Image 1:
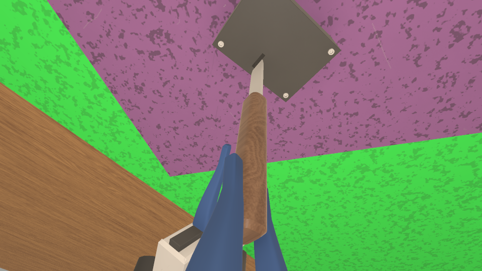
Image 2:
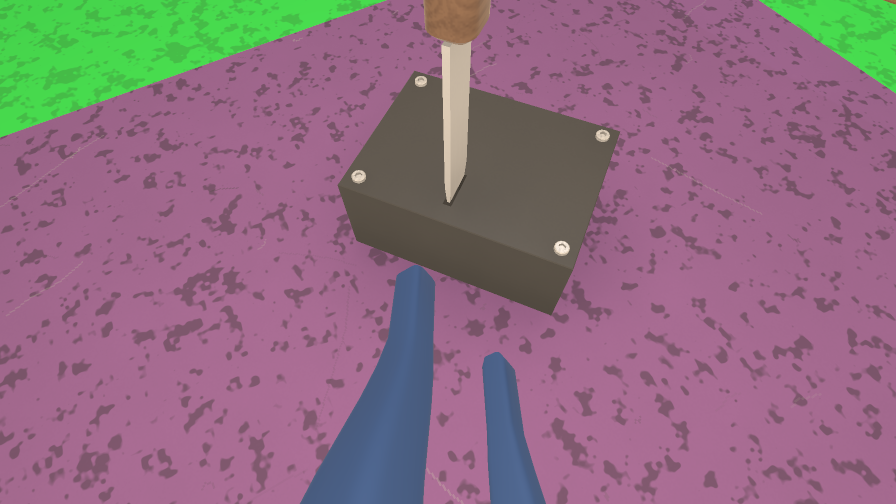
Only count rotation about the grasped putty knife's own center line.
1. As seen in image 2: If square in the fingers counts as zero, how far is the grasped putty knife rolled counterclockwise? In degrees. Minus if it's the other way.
+17.9

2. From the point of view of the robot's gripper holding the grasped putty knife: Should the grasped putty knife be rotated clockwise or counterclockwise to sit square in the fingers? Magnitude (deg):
clockwise, 17.9 deg
